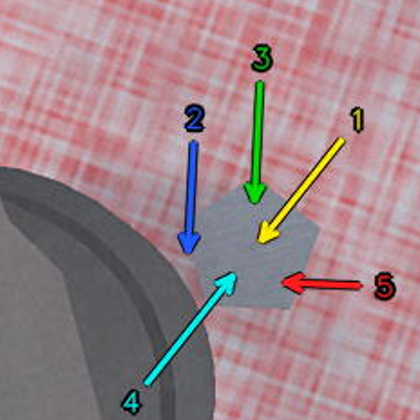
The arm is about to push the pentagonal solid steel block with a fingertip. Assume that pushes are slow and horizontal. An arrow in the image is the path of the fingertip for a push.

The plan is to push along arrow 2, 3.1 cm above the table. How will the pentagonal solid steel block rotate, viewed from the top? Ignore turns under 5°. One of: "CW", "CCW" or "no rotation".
CCW
